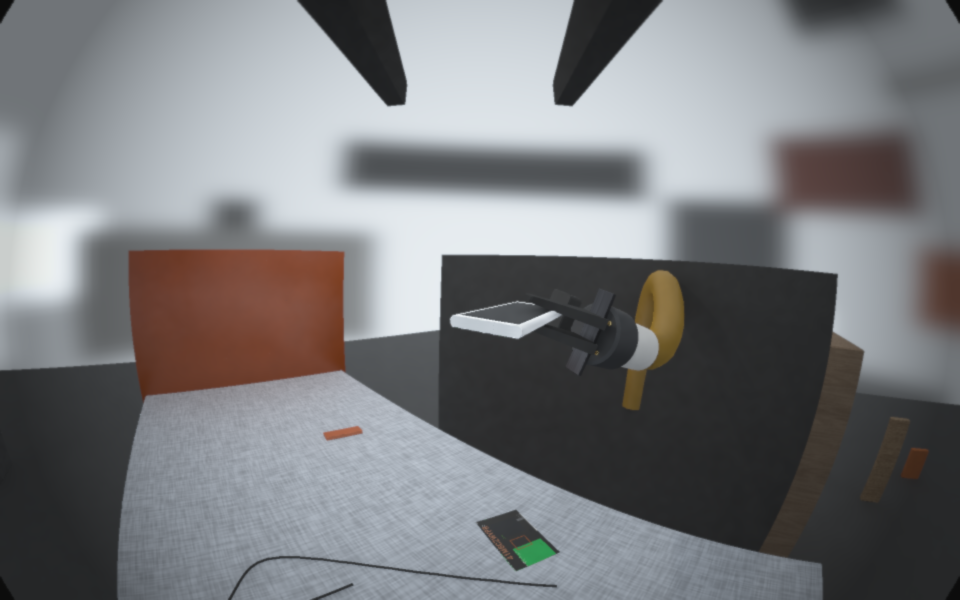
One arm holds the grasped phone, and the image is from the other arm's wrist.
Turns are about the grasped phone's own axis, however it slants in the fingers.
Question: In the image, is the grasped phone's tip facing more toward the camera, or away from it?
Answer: toward
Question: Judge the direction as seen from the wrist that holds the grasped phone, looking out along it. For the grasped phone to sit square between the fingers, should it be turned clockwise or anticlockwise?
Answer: anticlockwise
